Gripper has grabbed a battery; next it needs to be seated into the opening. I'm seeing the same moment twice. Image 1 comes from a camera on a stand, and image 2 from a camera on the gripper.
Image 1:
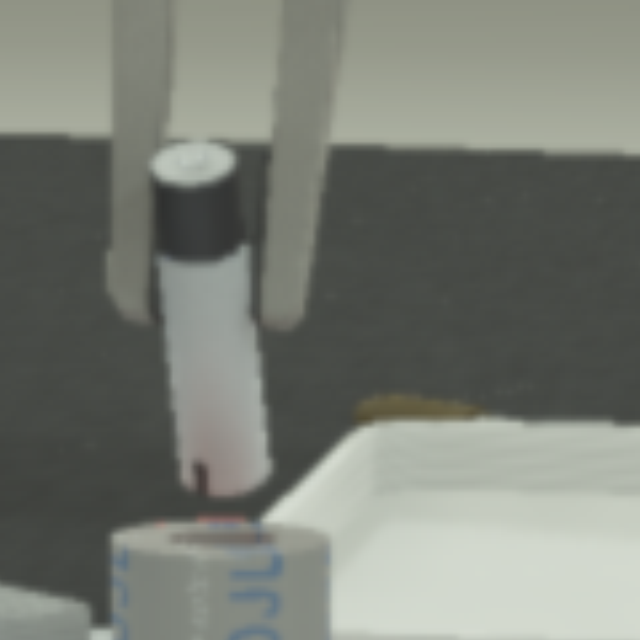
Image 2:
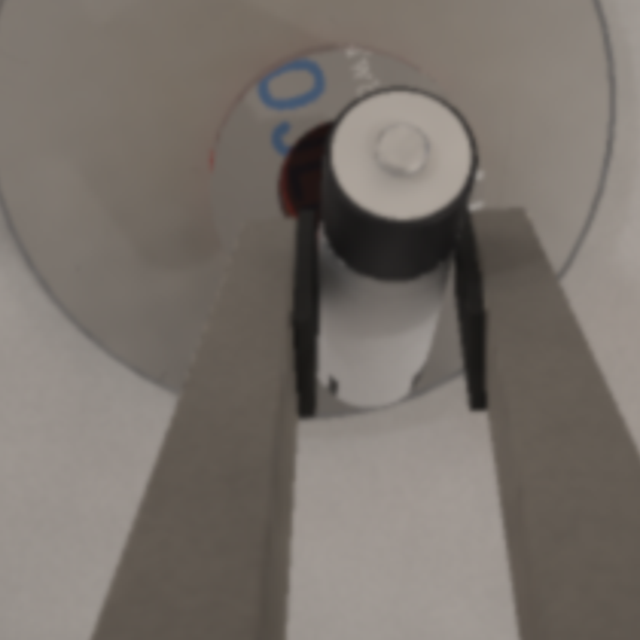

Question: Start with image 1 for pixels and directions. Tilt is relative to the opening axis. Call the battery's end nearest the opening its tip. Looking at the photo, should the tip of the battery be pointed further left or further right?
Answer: It should be pointed further left.
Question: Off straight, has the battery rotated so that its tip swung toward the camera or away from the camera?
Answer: Away from the camera
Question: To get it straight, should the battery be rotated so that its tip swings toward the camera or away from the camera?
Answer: Toward the camera
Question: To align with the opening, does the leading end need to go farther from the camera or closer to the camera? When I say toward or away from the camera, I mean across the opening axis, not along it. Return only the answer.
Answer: Closer
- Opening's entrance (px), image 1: (222, 538)
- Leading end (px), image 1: (225, 474)
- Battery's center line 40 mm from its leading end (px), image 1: (195, 191)
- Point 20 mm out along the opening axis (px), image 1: (222, 371)
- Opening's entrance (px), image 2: (346, 188)
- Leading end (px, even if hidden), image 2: (369, 353)
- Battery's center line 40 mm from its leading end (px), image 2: (397, 178)
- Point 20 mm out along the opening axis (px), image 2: (350, 197)
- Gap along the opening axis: 5.4 mm
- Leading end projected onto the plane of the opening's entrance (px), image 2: (367, 346)
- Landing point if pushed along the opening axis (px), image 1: (225, 517)
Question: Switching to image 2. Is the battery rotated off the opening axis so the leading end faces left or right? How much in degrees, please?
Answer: Left, 1 degree
